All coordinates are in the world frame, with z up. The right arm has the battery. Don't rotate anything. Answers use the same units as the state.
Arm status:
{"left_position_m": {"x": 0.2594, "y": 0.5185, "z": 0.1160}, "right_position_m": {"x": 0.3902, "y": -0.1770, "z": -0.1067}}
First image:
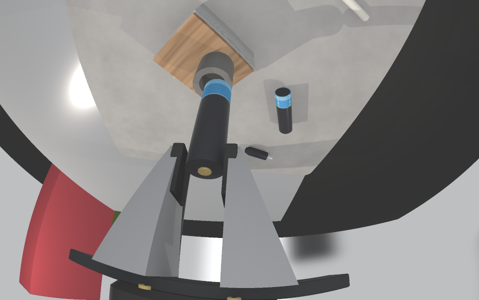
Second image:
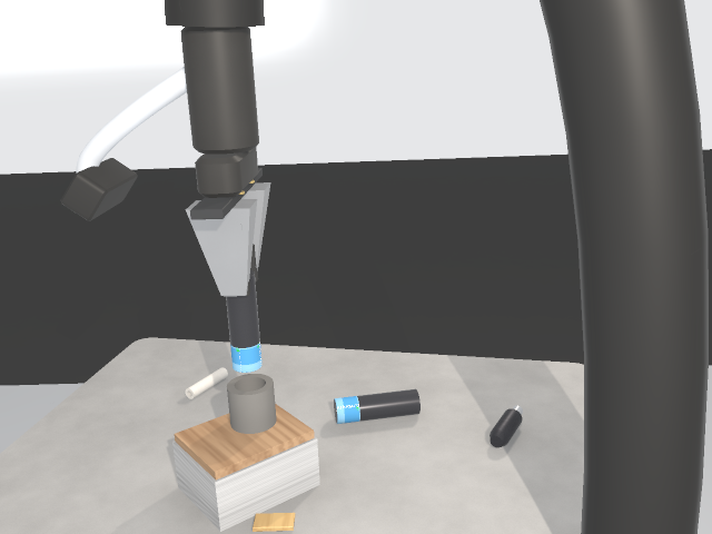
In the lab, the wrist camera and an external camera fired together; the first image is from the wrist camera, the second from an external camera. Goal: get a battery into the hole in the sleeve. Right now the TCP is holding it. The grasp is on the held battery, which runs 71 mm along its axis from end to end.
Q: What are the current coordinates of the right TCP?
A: {"x": 0.3902, "y": -0.1770, "z": -0.1067}
